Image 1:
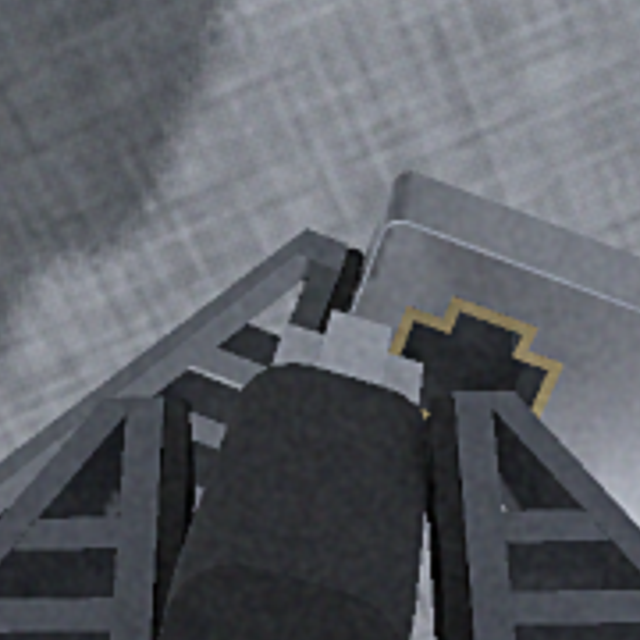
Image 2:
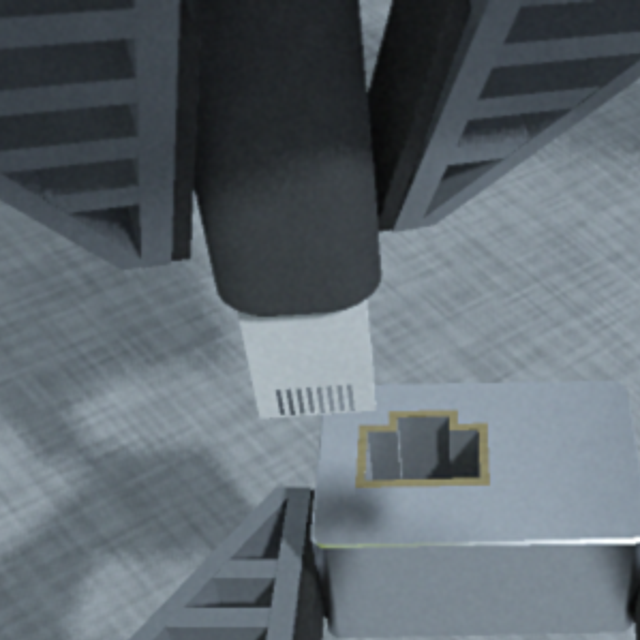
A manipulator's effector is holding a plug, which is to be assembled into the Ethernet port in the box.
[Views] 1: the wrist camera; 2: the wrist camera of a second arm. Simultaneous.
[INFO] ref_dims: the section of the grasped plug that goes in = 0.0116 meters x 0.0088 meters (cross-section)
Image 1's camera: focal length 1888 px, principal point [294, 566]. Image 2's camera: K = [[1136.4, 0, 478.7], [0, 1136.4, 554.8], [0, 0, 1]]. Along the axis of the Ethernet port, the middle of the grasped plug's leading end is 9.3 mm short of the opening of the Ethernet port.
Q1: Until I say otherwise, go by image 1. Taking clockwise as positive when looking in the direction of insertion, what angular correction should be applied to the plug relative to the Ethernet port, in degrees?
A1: 4°

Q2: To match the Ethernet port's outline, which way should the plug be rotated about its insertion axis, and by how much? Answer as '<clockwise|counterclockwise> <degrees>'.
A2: clockwise 4

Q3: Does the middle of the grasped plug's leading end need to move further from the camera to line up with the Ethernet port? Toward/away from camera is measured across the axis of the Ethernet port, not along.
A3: Yes

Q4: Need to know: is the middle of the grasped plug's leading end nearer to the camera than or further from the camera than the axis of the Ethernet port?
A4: Nearer
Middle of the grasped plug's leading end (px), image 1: [343, 379]
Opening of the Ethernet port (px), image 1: [465, 382]
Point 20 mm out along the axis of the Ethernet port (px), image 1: [459, 473]
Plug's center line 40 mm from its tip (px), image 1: [292, 600]
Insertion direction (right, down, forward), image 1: [0.10, -0.44, 0.89]
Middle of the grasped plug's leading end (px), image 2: [317, 393]
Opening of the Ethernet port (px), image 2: [423, 454]
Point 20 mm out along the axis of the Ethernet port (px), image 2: [414, 309]
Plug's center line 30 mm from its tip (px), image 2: [277, 124]
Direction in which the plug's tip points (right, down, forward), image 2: [0.00, 0.63, 0.78]
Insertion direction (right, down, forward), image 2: [0.00, 0.63, 0.78]
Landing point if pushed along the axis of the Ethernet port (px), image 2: [327, 456]
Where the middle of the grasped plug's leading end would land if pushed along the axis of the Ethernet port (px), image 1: [352, 341]
